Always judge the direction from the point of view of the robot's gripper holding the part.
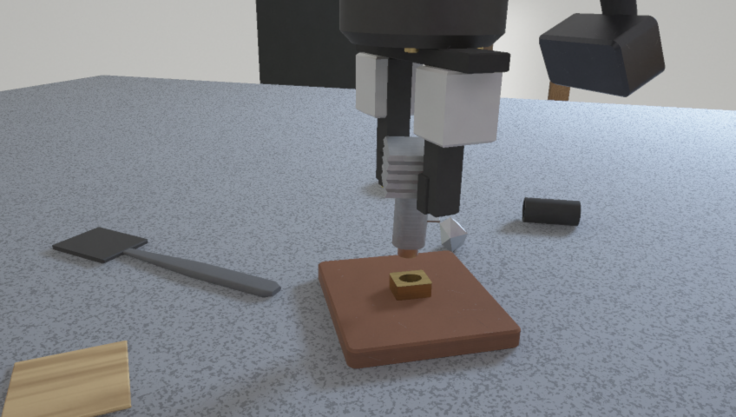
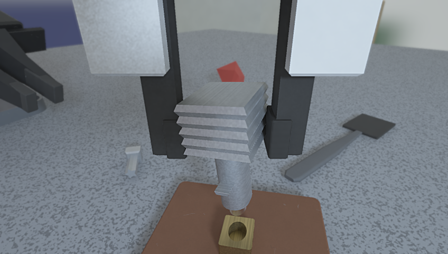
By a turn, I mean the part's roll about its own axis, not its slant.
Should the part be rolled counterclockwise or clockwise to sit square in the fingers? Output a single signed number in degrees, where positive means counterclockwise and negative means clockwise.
21.9
